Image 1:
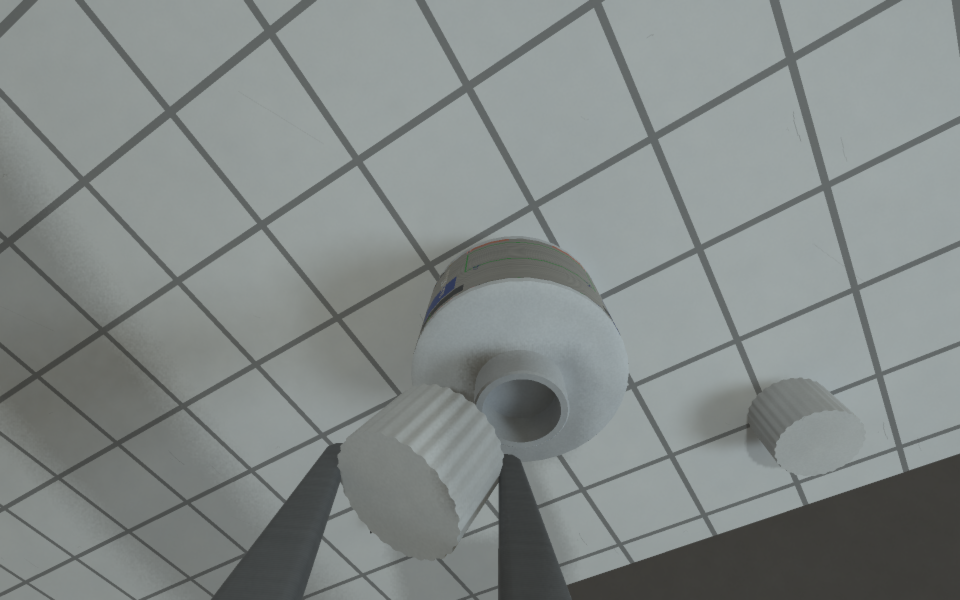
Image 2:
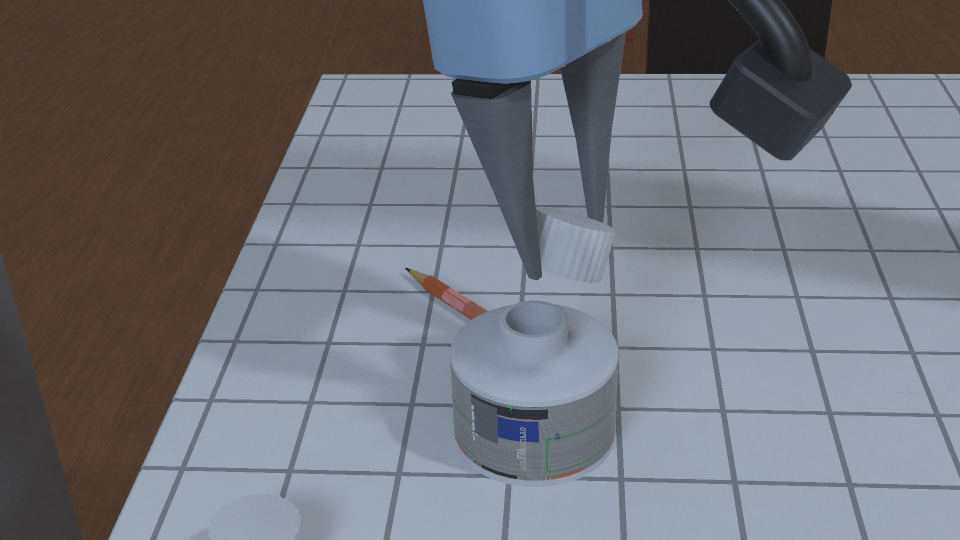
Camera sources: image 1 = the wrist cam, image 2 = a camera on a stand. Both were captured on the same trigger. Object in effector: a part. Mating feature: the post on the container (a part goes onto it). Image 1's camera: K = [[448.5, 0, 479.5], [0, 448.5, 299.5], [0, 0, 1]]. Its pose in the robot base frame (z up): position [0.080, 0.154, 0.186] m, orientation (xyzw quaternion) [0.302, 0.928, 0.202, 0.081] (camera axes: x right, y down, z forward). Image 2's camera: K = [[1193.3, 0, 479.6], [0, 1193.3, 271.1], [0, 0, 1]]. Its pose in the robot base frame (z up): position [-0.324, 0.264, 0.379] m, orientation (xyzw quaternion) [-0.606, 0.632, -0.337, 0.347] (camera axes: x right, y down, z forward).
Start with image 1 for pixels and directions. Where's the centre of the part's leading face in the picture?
[445, 441]
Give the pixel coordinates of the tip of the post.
[521, 412]
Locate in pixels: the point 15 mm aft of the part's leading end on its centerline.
[416, 473]
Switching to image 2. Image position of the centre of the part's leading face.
[560, 269]
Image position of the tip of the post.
[533, 318]
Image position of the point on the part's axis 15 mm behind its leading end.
[570, 238]
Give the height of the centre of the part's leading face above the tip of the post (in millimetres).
14.5 mm
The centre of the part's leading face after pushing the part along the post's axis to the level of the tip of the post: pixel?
[560, 294]
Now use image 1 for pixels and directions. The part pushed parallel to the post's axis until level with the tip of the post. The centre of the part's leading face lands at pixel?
[449, 410]
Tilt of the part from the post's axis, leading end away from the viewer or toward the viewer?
Away
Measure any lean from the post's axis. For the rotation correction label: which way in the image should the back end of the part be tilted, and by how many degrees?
Right, 26°
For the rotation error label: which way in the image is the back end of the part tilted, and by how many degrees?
Left, 26°
